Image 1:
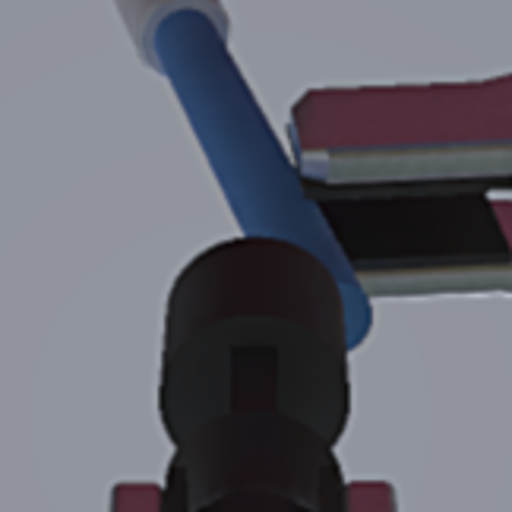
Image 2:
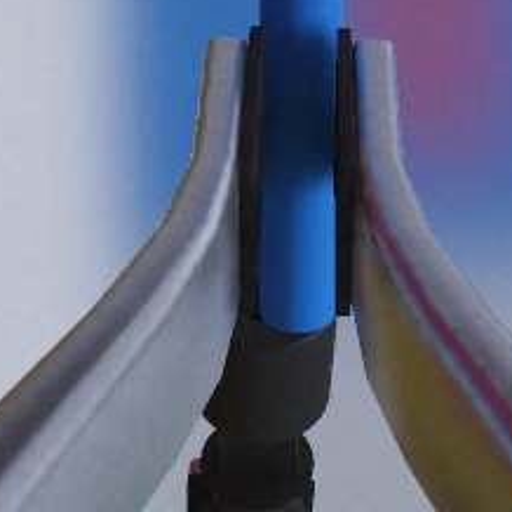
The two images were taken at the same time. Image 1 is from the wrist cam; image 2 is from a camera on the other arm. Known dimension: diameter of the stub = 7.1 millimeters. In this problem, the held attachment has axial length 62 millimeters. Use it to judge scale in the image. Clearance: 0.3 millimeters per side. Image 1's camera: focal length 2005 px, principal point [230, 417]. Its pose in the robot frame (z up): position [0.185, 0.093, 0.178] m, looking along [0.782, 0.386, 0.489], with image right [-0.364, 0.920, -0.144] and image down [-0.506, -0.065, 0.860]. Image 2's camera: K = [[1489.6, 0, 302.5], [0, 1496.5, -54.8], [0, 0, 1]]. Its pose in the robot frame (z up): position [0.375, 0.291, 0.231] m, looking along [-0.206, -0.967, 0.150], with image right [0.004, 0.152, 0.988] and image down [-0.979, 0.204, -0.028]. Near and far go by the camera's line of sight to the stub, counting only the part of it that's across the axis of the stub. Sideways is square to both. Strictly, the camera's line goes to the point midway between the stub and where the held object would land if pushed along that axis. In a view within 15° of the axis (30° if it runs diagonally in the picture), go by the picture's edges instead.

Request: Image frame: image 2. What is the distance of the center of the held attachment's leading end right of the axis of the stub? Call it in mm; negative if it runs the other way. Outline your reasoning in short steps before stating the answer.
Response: Leading end at [267, 291], stub at [297, 309]
Gap along the axis ≈ 2.9 mm
Pushed straight on, it lands at [267, 266]
Its miss has a component of 30.5 px left
Scale that way ≈ 10.55 px/mm
Offset = 30.5 / 10.55 = 2.9 mm
Answer: -2.9
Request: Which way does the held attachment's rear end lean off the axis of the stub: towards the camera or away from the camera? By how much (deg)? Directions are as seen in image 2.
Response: 13 deg away
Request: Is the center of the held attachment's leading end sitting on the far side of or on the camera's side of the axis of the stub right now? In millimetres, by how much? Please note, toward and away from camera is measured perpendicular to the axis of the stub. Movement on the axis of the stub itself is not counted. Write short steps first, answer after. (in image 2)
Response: Image 2: leading end at [267, 291], stub at [297, 309]
Image 1: leading end at [254, 315], stub at [332, 321]
Let g be the gap along the axis, d the offset away from image 2's camera, and s the offset to the right in image 2
s ≈ -2.9 mm
In image 2 it looks -1.7 mm out along the axis: 0.82 g - 0.57 d - 0.01 s = -1.7
In image 1 it looks -5.2 mm across the axis (right is positive): -0.9 d - 0.43 s = -5.2
Solving: g = 2.9 mm, d = 7.2 mm
Answer: 7.2 mm to the far side
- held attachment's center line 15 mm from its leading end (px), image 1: [254, 409]
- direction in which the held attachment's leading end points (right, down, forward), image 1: [0.01, -0.50, 0.87]
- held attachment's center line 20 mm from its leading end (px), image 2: [259, 425]
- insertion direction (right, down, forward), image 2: [0.01, -0.93, -0.36]
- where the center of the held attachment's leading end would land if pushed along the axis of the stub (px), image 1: [247, 298]
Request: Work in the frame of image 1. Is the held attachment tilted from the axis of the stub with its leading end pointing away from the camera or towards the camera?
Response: away
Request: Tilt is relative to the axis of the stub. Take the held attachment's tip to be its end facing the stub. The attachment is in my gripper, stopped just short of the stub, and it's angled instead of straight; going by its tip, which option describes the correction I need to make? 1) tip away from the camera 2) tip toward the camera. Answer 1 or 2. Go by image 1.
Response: 2
